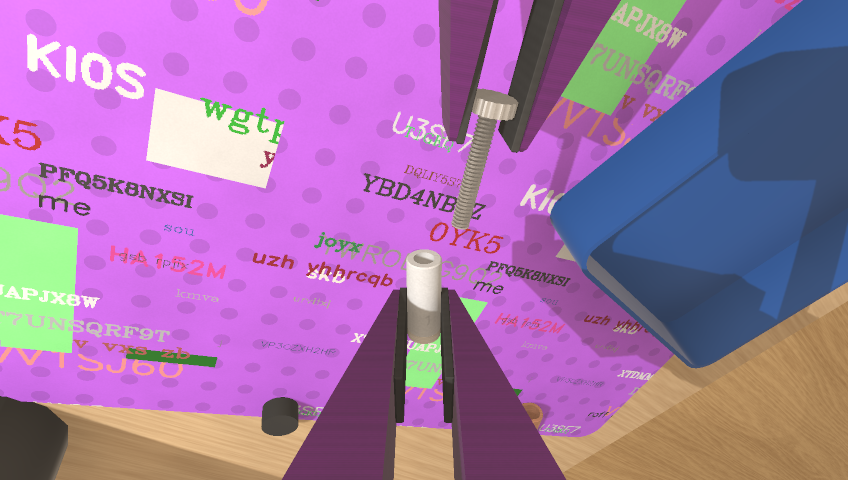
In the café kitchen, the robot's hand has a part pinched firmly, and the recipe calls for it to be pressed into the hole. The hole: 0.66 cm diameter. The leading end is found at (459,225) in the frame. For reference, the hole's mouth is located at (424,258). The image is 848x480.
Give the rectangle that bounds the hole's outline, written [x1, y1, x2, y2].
[413, 252, 434, 264]

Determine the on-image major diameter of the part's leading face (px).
18

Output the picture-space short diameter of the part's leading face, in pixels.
8

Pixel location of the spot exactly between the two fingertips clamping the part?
(481,137)

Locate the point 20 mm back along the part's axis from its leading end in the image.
(474,168)

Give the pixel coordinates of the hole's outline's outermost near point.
(423,264)

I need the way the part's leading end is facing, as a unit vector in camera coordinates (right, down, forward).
[-0.19, 0.85, 0.50]

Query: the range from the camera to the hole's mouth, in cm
15.7 cm

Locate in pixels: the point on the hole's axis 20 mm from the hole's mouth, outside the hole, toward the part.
(424,200)

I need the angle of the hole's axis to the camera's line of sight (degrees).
56.6

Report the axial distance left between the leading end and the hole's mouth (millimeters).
6

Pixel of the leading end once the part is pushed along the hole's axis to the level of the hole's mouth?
(459,240)

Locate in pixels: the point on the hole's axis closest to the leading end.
(424,242)

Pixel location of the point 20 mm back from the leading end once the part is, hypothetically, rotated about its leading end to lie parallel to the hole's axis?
(462,167)

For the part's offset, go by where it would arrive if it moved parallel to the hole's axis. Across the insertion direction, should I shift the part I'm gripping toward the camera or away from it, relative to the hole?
I should shift it toward the camera.

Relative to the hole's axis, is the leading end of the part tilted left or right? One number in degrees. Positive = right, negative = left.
-10.7

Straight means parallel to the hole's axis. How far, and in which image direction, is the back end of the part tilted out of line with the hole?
10.7° to the right

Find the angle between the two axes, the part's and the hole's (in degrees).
10.8
